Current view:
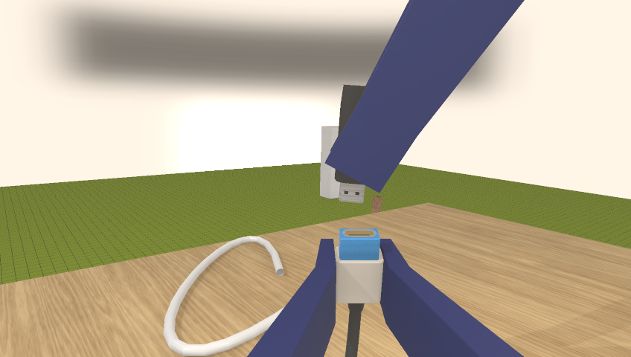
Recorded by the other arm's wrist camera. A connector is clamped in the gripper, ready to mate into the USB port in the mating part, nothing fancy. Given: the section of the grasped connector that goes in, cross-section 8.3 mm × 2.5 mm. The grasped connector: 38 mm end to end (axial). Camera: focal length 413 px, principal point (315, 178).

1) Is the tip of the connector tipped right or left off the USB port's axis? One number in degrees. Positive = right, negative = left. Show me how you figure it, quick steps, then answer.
Tip at (350, 201)
30 mm back along its center line: (359, 111)
If it were straight, that would be at (354, 113)
The difference has a component of 4.7 px right
At about 3.22 px/mm, that's 4.7 / 3.22 = 1.5 mm
Its back end leans asin(1.5 / 30) = 3° that way, so its tip points left
Answer: -3

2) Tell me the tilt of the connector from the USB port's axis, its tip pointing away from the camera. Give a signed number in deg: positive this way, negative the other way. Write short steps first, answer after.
If it were straight, the connector would be seen about 64° from end-on
It's seen about 74° from end-on
Its back end leans 74 - 64 = 10° farther from the camera, so its tip points closer to the camera
Answer: -10

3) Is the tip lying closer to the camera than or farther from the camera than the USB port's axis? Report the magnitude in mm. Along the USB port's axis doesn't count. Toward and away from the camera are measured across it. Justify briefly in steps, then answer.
Tip at (350, 201), USB port at (359, 233)
Gap along the axis ≈ 6.4 mm
Pushed straight in, it lands at (350, 218)
Its miss has a component of 13.9 px farther from the camera
Scale that way ≈ 1.5 px/mm
Offset = 13.9 / 1.5 = 9.3 mm
Answer: 9.3 mm farther

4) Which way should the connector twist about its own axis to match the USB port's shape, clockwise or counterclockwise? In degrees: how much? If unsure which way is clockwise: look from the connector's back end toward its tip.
6 deg counterclockwise

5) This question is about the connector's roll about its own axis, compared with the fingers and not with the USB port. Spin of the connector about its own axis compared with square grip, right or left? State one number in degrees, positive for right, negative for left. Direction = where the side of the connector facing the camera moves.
2
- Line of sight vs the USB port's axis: 59 deg
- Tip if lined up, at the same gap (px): (360, 215)
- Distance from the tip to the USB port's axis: 9.8 mm
